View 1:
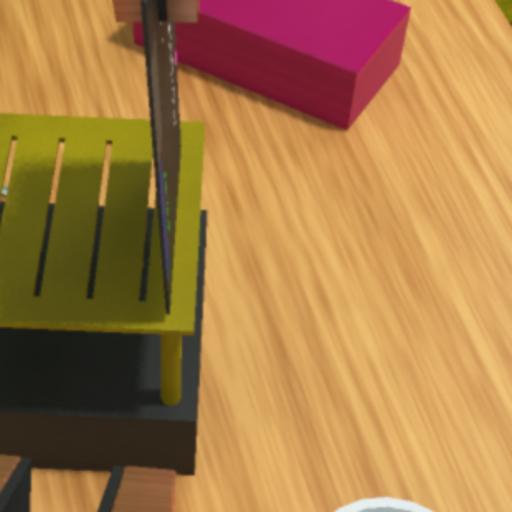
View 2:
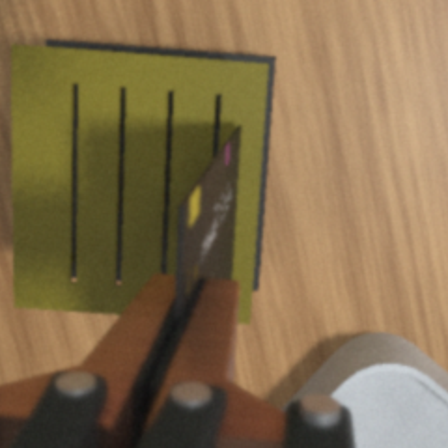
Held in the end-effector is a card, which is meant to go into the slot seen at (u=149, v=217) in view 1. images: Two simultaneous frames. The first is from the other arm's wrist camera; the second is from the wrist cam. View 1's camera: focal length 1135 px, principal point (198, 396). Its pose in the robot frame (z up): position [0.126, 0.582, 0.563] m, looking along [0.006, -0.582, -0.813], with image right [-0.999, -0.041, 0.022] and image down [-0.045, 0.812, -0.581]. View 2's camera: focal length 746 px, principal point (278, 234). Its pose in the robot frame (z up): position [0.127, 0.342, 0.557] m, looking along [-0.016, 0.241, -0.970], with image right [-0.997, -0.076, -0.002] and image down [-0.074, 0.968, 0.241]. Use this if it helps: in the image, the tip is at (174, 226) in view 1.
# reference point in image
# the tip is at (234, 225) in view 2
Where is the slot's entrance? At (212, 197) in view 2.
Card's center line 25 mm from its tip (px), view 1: (169, 151)
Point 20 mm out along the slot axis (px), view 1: (148, 156)
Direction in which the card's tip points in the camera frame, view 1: [0.03, 0.55, 0.84]
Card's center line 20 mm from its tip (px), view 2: (225, 247)
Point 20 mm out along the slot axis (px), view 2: (205, 212)
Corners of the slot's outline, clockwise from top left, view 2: (215, 96), (221, 97), (210, 291), (204, 290)
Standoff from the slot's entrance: 4 mm
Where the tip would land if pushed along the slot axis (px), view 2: (234, 222)
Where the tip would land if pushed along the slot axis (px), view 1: (174, 237)

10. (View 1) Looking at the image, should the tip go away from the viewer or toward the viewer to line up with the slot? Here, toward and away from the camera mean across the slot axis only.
Away

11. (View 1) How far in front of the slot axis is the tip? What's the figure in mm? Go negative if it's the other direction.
+7

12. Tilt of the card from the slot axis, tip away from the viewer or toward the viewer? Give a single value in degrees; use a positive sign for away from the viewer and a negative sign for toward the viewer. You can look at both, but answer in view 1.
+2

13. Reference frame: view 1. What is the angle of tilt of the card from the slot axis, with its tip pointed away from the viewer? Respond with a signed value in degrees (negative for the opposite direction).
+2

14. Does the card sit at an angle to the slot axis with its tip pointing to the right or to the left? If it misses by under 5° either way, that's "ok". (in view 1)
ok

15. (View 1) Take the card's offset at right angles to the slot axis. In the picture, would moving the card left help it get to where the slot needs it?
Yes

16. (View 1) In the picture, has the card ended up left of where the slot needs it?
No

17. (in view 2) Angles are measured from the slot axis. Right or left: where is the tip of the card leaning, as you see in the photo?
right
